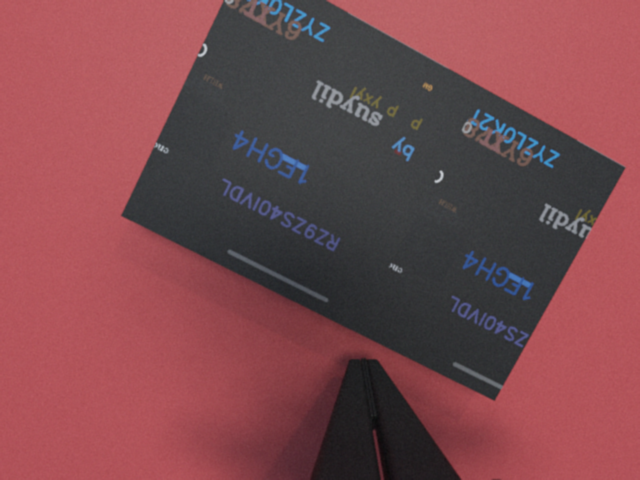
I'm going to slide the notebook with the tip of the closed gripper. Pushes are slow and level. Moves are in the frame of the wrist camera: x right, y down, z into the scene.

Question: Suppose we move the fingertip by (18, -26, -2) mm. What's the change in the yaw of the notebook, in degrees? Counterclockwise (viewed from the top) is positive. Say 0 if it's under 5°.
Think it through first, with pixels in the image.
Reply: The push goes from (362, 364) to (417, 288).
In the image, it goes mostly up.
The center of mass is at (374, 192).
The push's line passes right of the center of mass.
Pushing up, right of the center of mass, turns it counterclockwise.
Answer: 14

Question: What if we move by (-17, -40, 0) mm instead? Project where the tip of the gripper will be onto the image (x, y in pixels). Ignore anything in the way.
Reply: (313, 246)

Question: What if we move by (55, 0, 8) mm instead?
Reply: (513, 356)
